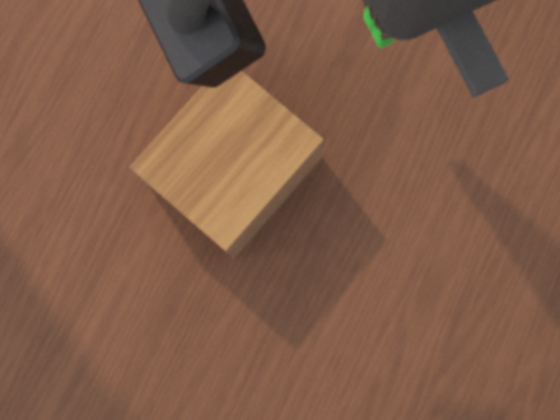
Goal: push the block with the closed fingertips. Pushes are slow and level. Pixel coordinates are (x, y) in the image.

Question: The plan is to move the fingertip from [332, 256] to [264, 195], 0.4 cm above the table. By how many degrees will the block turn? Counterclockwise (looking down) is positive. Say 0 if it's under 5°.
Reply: 0
